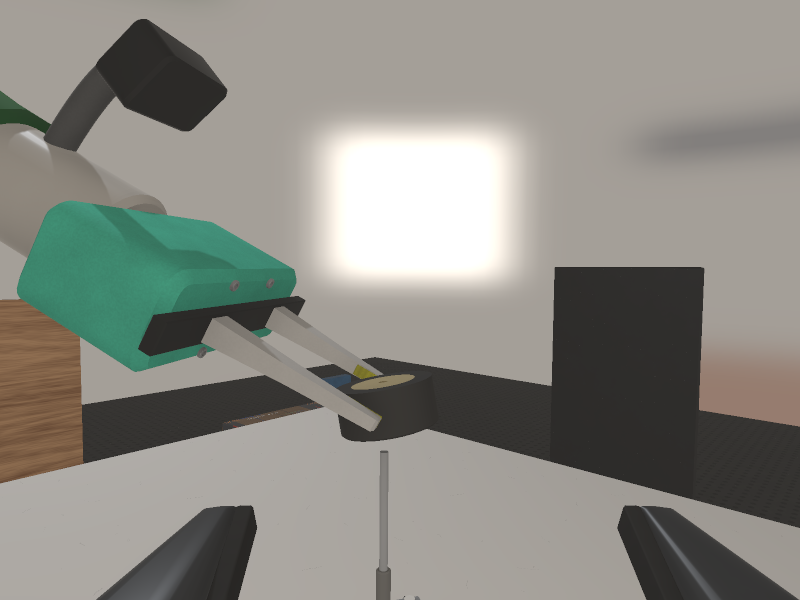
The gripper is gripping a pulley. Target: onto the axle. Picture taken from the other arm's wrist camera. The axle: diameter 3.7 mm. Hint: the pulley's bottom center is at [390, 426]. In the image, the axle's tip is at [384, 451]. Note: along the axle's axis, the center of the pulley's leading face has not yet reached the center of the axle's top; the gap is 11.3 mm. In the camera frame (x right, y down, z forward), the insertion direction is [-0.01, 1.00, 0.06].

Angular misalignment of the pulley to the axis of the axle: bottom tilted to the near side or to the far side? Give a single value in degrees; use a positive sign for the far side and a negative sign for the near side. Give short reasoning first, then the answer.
If it were straight, the pulley would be seen about 74° from end-on
It's seen about 76° from end-on
Its tail end leans 76 - 74 = 2° to the far side, so its bottom points to the near side
=> -2
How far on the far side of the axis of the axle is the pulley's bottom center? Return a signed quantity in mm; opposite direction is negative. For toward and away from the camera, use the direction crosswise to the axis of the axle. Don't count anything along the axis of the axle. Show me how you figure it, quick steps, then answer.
Bottom at [390, 426], axle at [384, 451]
Gap along the axis ≈ 11.3 mm
Pushed straight on, it lands at [390, 452]
Its miss has a component of 0.5 px to the near side
Scale that way ≈ 0.78 px/mm
Offset = 0.5 / 0.78 = 0.6 mm
=> -0.6
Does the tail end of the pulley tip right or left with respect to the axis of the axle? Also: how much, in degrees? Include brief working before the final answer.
Bottom at [390, 426]
10 mm back along its center line: [386, 403]
If it were straight, that would be at [390, 403]
The difference has a component of 4.0 px left
At about 2.33 px/mm, that's 4.0 / 2.33 = 1.7 mm
Its tail end leans asin(1.7 / 10) = 10° that way, so its bottom points right
=> left, 10°
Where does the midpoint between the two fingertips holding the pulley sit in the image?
[391, 408]
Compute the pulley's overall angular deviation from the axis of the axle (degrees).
10°
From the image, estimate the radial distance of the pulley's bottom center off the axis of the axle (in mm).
2.7 mm
